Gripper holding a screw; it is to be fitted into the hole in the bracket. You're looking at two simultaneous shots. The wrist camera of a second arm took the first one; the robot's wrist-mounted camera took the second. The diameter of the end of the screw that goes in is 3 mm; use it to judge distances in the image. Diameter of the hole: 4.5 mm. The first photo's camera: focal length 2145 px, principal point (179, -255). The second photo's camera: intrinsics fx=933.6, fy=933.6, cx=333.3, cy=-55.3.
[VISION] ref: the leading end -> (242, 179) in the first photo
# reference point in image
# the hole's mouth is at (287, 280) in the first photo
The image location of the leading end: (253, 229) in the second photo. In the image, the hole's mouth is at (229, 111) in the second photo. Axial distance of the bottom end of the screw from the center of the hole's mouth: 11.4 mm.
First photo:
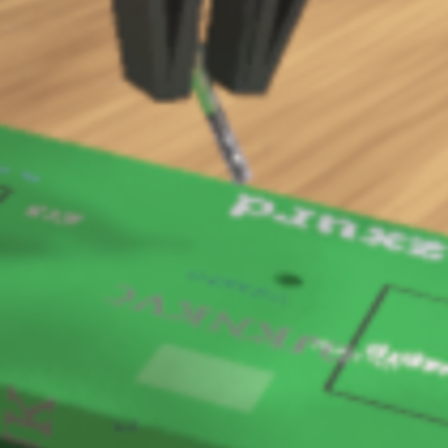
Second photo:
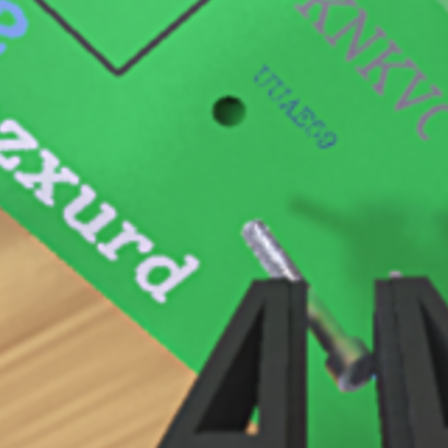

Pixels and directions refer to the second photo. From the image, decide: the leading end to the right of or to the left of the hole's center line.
Right

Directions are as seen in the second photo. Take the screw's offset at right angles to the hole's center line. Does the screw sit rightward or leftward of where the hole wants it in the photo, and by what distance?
Rightward, 5 mm

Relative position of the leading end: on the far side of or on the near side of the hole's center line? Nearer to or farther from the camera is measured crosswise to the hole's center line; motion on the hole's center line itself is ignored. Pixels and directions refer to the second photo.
Far side

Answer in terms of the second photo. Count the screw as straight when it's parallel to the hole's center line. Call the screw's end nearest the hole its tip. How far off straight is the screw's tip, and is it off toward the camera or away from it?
4°, toward the camera

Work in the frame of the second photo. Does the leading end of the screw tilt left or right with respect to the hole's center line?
Left

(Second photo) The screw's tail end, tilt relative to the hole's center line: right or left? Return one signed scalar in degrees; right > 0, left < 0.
30
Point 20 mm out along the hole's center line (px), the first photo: (307, 146)
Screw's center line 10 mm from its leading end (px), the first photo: (217, 121)
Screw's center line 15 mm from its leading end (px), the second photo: (315, 315)
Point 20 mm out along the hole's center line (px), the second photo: (215, 200)
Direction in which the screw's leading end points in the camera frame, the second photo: [-0.52, -0.39, 0.77]
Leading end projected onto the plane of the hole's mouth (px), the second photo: (257, 177)
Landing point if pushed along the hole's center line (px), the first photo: (231, 254)

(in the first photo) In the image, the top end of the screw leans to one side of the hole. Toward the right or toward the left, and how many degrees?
Toward the left, 28°

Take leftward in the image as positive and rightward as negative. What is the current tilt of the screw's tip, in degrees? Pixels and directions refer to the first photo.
-28°
